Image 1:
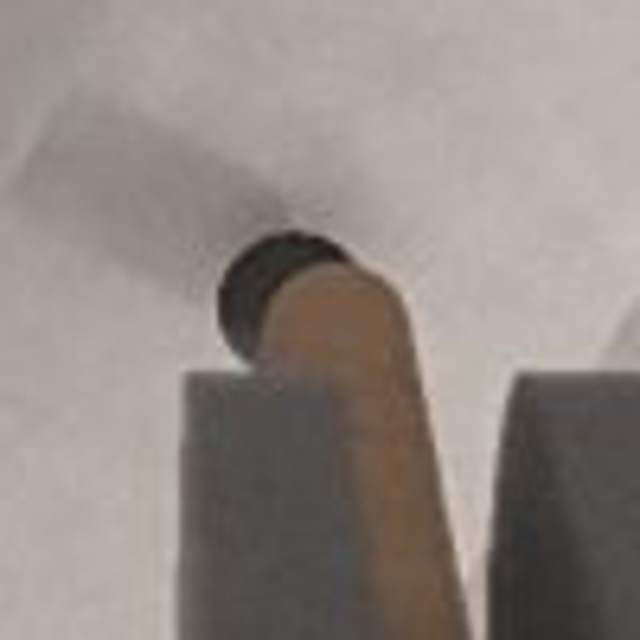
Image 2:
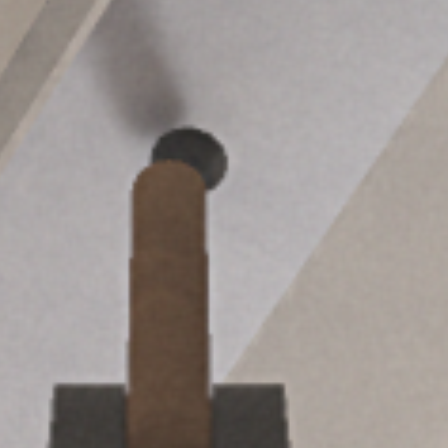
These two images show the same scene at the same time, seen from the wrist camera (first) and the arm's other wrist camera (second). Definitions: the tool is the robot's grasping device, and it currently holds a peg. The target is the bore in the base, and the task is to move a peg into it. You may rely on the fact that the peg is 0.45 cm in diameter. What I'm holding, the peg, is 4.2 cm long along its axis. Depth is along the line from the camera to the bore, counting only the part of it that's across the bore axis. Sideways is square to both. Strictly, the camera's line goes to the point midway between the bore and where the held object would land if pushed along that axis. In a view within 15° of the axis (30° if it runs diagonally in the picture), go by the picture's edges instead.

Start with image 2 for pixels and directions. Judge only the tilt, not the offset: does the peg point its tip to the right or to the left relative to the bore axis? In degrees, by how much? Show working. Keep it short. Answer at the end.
Tip at (169, 193)
20 mm back along its center line: (168, 368)
If it were straight, that would be at (139, 372)
The difference has a component of 28.6 px to the right
At about 18.6 px/mm, that's 28.6 / 18.6 = 1.5 mm
Its tail end leans asin(1.5 / 20) = 4° that way, so its tip points to the left
Answer: 4° left
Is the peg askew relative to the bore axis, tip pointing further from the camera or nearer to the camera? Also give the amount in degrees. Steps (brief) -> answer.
Tip at (169, 193)
20 mm back along its center line: (168, 368)
If it were straight, that would be at (139, 372)
The difference has a component of 8.5 px nearer to the camera
At about 15.84 px/mm, that's 8.5 / 15.84 = 0.5 mm
Its tail end leans asin(0.5 / 20) = 1° that way, so its tip points further from the camera
Answer: 1° further
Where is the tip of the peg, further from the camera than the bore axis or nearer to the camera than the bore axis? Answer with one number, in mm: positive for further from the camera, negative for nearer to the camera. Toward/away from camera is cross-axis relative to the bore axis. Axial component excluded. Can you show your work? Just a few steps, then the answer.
Image 2: tip at (169, 193), bore at (188, 162)
Image 1: tip at (337, 333), bore at (292, 305)
Let g be the gap along the axis, d the offset away from image 2's camera, and s the offset to the right in image 2
s ≈ -0.9 mm
In image 2 it looks 2.0 mm out along the axis: 0.48 g + 0.88 d = 2.0
In image 1 it looks 1.3 mm out along the axis: 0.31 g - 0.82 d - 0.48 s = 1.3
Solving: g = 3.6 mm, d = 0.3 mm
Answer: 0.3
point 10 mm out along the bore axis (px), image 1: (333, 405)
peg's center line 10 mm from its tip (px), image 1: (353, 442)
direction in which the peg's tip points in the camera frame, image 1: [0.00, -0.36, 0.93]
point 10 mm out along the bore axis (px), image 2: (175, 244)
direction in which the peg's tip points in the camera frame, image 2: [0.00, -0.40, 0.91]
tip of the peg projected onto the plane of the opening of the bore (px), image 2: (173, 164)
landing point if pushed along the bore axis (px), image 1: (322, 298)
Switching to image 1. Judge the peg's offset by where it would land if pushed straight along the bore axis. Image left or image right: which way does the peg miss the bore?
Image right
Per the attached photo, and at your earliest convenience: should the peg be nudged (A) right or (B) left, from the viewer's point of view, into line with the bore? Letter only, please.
B
